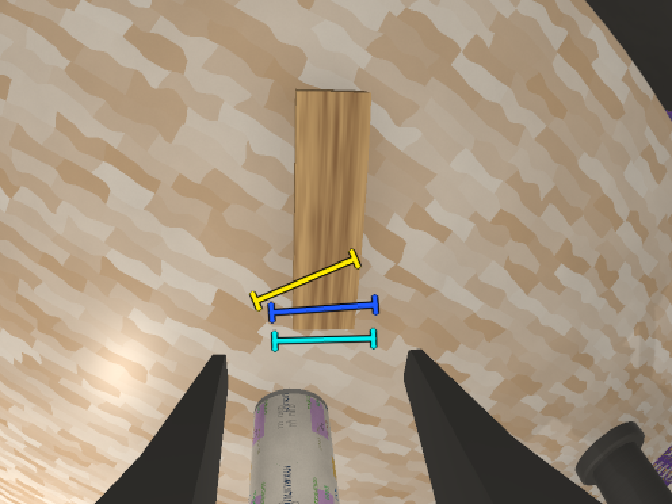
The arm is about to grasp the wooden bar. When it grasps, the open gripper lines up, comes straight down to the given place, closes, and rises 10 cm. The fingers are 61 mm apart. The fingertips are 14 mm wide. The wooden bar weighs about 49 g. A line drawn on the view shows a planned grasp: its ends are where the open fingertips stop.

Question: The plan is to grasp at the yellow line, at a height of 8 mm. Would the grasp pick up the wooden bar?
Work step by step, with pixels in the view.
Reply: Open fingertips: [255, 301] and [354, 258]
Way in: a finger hits the wooden bar at [354, 258].
Answer: No.
